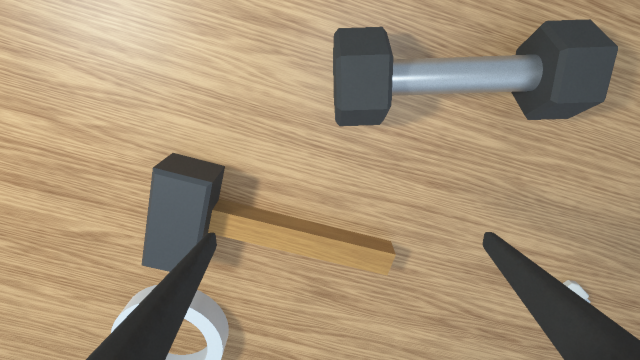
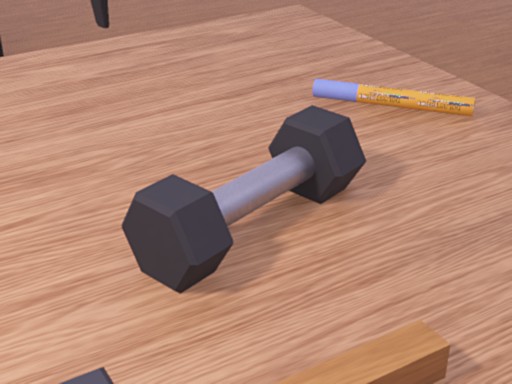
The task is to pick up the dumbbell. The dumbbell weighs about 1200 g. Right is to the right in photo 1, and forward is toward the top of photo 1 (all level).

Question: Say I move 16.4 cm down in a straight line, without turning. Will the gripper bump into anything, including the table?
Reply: No.
